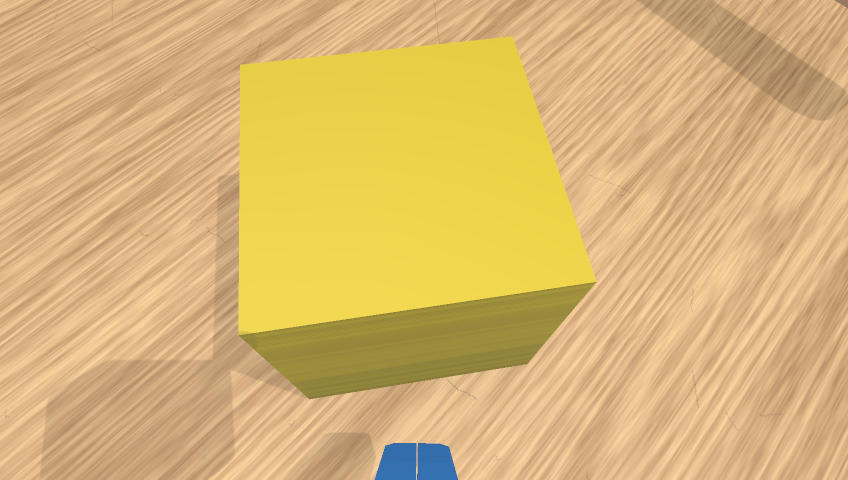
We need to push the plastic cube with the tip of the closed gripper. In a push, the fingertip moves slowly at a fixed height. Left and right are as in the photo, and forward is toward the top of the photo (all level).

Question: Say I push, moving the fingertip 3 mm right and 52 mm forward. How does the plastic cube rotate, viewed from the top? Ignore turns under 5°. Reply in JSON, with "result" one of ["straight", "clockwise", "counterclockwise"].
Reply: {"result": "counterclockwise"}

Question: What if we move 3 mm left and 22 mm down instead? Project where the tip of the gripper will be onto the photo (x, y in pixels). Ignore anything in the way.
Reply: (404, 462)

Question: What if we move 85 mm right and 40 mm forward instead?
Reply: (815, 251)
